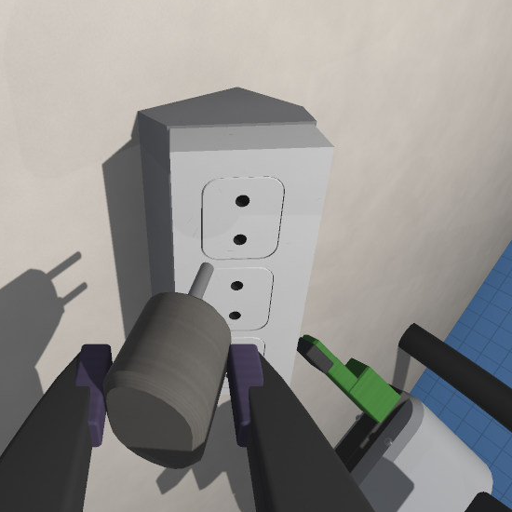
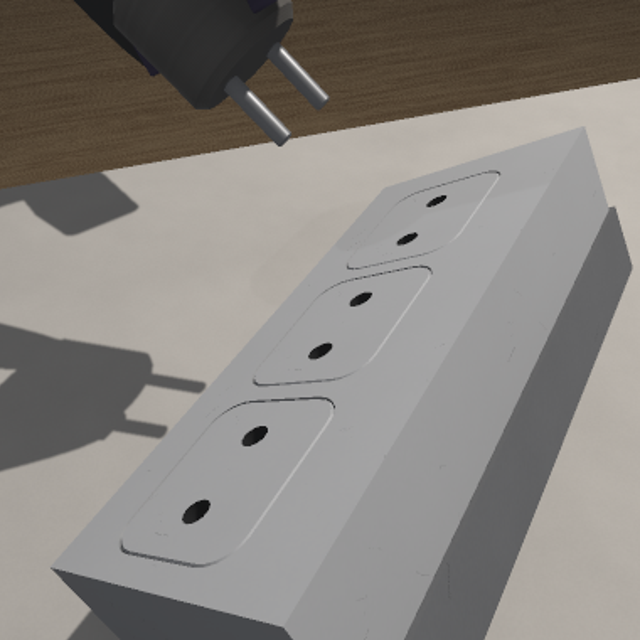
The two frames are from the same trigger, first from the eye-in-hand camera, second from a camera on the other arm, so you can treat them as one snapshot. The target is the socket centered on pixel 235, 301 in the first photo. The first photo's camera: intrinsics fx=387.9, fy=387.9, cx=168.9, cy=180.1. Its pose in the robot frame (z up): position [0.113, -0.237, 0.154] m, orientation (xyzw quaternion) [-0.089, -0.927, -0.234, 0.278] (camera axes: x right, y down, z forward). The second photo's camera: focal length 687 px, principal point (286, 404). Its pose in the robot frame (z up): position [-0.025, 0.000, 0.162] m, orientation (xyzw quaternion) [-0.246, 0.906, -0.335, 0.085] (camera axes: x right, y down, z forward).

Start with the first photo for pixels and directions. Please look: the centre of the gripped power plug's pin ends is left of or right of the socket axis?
Left
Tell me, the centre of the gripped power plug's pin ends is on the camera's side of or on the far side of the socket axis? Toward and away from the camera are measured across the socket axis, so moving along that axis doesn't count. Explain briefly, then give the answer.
The first photo: tip at (206, 287), socket at (235, 301)
The second photo: tip at (305, 122), socket at (341, 324)
Let g be the gap along the axis, d the offset away from the first photo's camera, and s the offset to the right in the first photo
s ≈ -10.4 mm
In the first photo it looks -5.7 mm out along the axis: 0.73 g + 0.68 d + 0.03 s = -5.7
In the second photo it looks 47.3 mm out along the axis: 0.92 g - 0.33 d - 0.22 s = 47.3
Solving: g = 33.3 mm, d = -43.6 mm
Answer: Camera's side
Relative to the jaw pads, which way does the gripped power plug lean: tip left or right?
Right
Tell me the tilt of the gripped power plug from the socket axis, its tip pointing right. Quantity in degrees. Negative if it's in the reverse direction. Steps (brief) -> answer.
Tip at (206, 287)
30 mm back along its center line: (175, 364)
If it were straight, that would be at (215, 369)
The difference has a component of 40.0 px left
At about 3.68 px/mm, that's 40.0 / 3.68 = 10.9 mm
Its rear end leans asin(10.9 / 30) = 21° that way, so its tip points right
Answer: 21
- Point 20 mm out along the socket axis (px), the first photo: (243, 337)
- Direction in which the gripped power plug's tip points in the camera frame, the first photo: [0.36, -0.48, 0.80]
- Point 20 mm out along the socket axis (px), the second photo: (298, 244)
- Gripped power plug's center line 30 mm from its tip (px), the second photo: (215, 27)
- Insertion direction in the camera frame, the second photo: [0.47, 0.75, 0.46]
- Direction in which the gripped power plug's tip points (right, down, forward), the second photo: [0.71, 0.67, 0.19]
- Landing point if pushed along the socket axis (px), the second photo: (363, 239)
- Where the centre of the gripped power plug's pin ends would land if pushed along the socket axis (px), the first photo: (199, 228)
